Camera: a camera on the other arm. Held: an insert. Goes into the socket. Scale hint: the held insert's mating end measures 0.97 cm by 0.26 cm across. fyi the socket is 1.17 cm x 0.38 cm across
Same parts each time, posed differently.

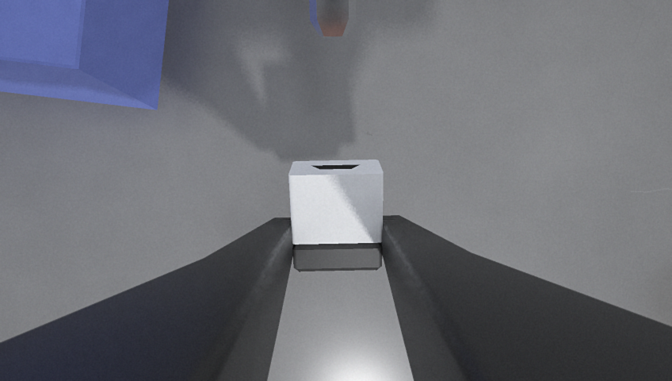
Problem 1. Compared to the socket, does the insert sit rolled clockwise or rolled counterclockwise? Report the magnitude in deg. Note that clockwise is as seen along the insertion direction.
0°

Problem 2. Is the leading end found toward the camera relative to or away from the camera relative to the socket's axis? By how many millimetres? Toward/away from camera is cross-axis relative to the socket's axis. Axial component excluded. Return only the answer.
0.0 mm

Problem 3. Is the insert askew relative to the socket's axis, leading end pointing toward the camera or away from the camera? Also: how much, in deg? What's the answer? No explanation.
0°

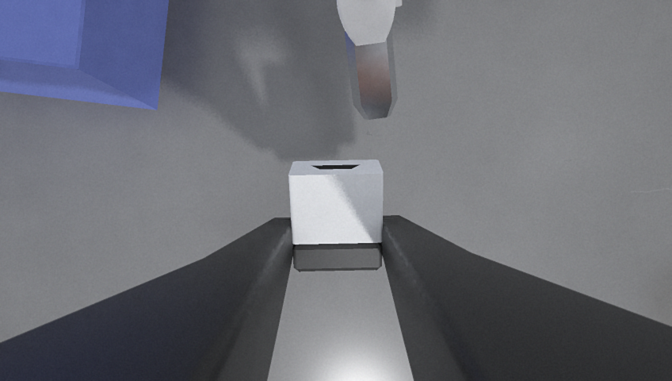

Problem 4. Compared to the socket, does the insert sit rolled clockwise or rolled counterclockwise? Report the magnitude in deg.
0°

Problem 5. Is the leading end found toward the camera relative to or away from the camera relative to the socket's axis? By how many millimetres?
toward, 2.8 mm

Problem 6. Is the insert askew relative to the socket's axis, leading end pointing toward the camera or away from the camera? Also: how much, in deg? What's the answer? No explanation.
away, 1°

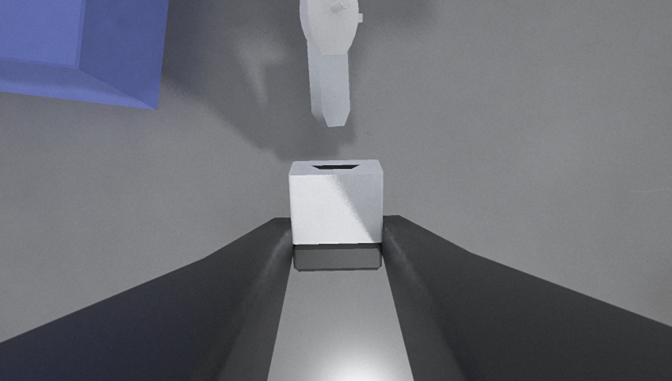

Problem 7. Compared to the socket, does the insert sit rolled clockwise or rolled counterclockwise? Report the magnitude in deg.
counterclockwise, 20°

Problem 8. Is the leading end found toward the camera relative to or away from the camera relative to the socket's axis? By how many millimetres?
away, 0.2 mm

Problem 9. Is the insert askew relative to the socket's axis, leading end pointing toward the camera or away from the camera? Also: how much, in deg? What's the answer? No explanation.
toward, 3°

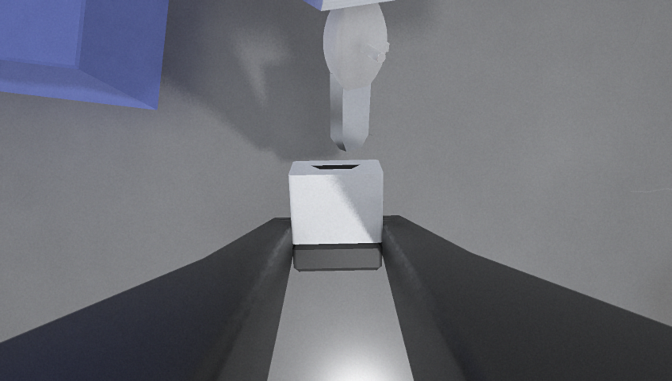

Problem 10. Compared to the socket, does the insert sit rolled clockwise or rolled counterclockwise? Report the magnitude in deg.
counterclockwise, 27°

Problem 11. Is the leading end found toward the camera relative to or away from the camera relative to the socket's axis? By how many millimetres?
away, 0.2 mm

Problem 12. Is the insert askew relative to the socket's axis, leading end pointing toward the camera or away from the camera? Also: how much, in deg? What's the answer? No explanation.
away, 20°

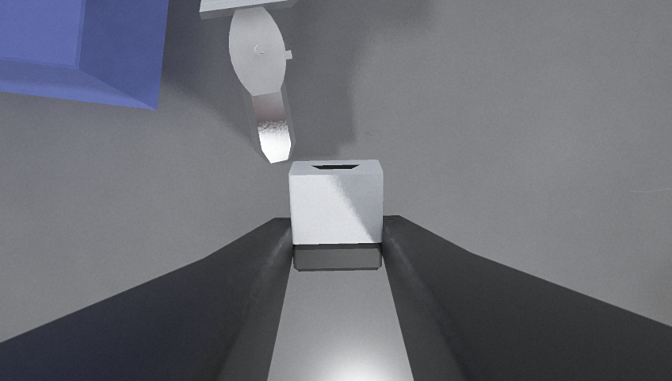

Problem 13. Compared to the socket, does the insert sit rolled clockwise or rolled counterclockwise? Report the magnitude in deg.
counterclockwise, 14°

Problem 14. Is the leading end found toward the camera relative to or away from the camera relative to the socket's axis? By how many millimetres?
away, 1.0 mm

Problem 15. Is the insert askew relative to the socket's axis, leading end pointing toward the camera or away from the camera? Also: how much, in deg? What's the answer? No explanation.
toward, 2°

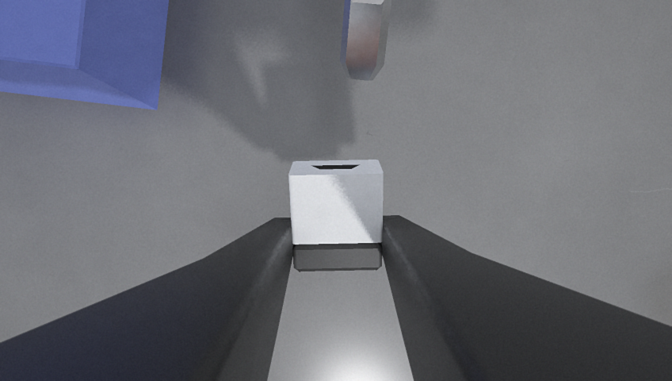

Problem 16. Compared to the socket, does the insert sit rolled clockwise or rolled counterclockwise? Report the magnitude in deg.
clockwise, 8°

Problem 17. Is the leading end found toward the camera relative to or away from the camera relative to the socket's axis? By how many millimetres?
away, 0.6 mm

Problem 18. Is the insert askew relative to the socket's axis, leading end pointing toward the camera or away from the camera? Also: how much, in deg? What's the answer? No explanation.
away, 4°

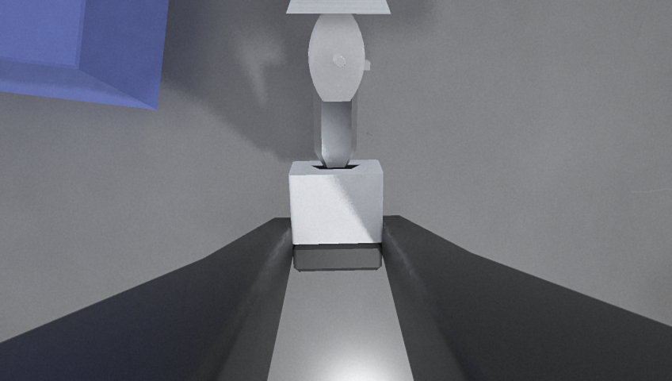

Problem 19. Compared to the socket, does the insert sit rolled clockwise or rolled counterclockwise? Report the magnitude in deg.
counterclockwise, 5°

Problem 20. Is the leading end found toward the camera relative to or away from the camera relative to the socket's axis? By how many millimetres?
toward, 0.4 mm

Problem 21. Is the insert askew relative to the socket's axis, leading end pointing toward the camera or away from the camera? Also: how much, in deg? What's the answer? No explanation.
away, 5°
